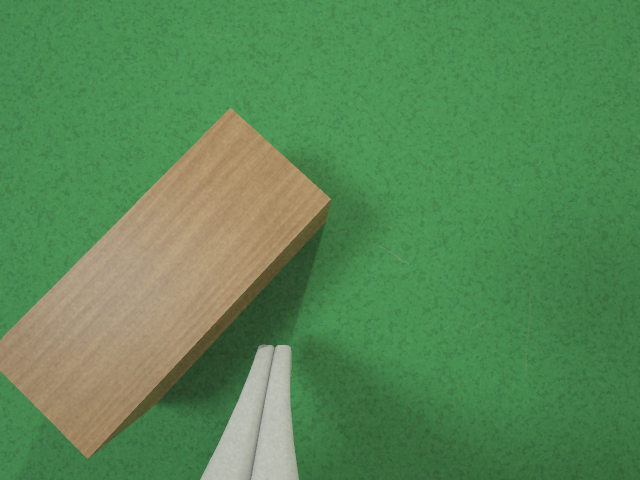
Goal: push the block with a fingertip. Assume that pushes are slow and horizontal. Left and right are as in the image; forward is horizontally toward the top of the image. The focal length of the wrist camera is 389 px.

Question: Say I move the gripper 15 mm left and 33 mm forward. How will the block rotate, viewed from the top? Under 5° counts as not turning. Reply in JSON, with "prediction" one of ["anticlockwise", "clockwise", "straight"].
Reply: {"prediction": "anticlockwise"}
